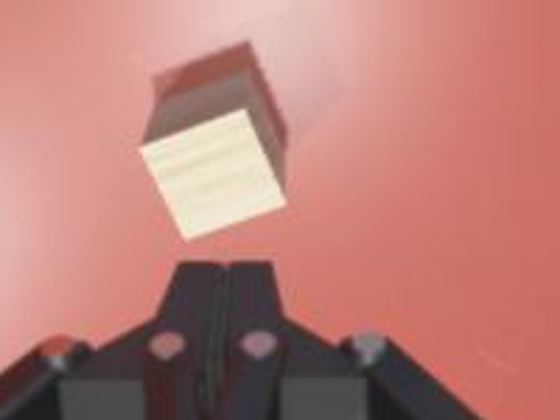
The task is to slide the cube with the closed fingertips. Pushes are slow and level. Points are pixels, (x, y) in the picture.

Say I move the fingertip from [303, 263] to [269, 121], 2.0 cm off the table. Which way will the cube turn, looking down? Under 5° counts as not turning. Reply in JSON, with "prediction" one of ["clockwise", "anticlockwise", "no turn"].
{"prediction": "anticlockwise"}
